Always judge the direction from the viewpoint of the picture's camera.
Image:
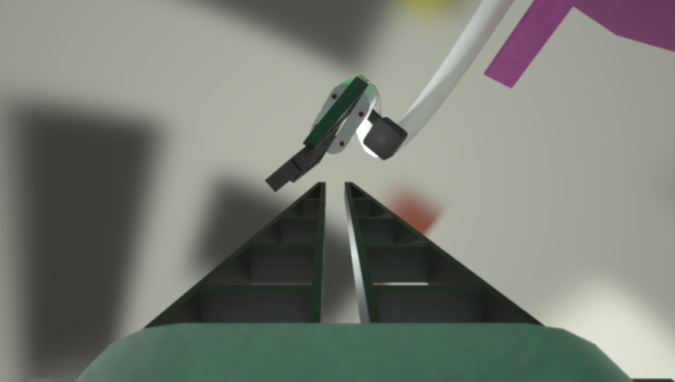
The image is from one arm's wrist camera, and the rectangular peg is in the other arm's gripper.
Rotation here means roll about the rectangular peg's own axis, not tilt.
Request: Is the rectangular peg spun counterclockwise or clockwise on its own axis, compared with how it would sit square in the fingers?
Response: Clockwise
